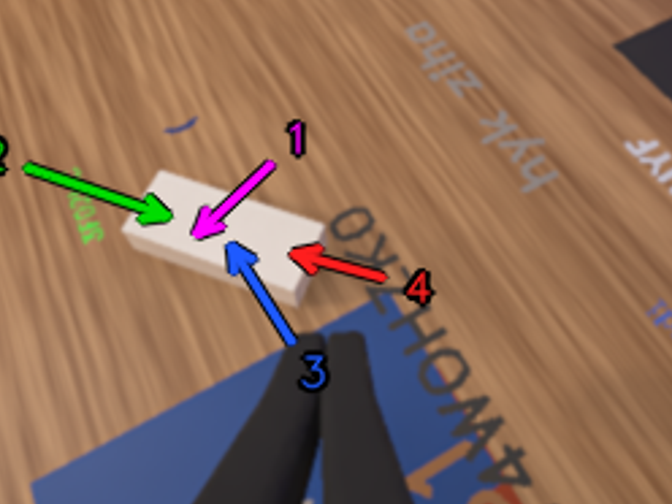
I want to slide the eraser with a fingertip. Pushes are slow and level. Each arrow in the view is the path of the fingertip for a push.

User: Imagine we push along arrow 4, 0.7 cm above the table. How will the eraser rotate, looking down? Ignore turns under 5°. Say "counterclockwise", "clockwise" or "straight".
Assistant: straight

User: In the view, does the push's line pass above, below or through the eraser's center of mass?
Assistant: Through it

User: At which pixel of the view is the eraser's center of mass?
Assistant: (226, 236)

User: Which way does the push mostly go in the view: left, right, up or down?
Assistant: left
